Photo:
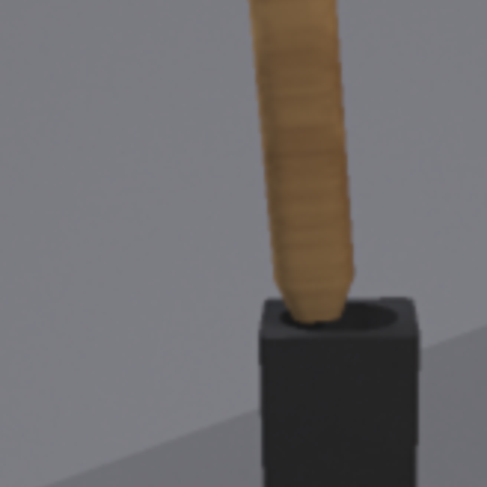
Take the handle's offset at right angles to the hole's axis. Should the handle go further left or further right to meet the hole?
right
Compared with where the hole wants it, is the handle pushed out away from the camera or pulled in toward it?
Pulled in
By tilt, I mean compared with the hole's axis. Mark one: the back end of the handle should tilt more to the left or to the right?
right
